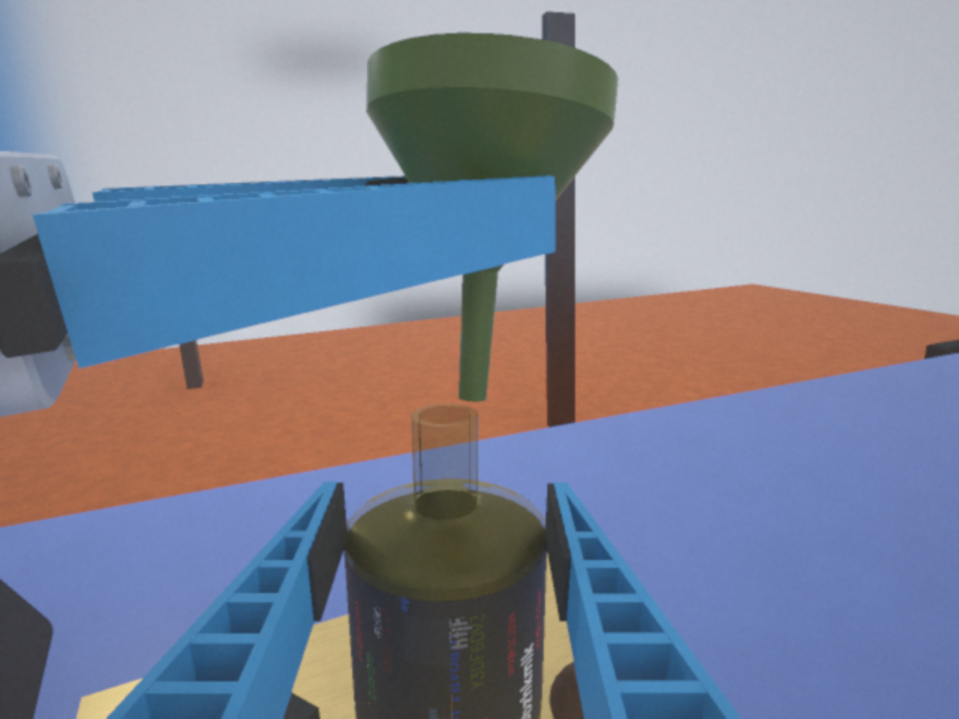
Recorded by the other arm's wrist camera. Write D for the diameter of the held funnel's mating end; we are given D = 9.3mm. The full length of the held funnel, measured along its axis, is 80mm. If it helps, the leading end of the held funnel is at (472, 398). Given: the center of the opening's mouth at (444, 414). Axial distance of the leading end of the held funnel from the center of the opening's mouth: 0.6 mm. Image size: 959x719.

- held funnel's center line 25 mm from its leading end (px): (478, 304)
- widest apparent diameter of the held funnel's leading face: 28 px
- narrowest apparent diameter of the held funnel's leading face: 6 px
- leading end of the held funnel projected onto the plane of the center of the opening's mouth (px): (472, 400)
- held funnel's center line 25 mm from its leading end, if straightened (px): (472, 305)
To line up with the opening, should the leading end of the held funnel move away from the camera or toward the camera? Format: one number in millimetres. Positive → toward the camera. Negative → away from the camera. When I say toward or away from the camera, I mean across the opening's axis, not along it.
+10
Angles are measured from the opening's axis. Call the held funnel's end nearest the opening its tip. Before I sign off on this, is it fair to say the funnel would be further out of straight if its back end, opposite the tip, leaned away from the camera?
Yes
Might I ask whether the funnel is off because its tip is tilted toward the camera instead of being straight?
Yes
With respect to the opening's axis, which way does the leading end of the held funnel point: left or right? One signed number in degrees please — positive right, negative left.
-4
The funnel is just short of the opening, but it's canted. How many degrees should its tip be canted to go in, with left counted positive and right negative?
-4°
